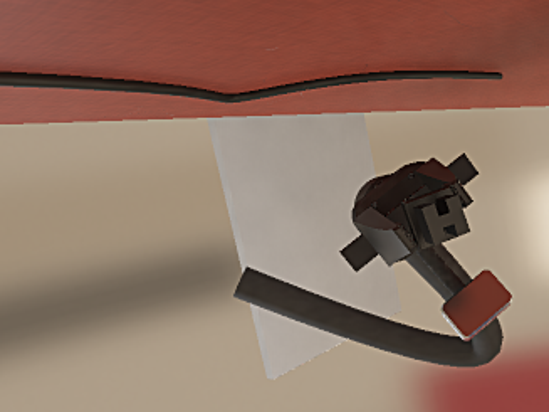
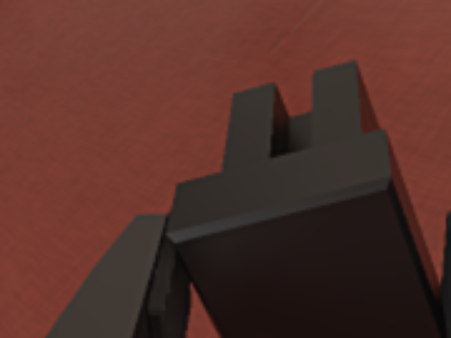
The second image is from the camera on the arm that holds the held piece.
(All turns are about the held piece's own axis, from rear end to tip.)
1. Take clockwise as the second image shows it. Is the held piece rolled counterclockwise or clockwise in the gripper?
counterclockwise

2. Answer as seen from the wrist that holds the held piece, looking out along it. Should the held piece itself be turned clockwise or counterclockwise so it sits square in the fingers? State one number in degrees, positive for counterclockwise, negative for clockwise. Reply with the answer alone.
-17.9

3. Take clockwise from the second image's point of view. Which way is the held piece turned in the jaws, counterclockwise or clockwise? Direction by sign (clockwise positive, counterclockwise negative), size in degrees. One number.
-17.9

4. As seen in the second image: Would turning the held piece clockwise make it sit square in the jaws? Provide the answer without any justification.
yes
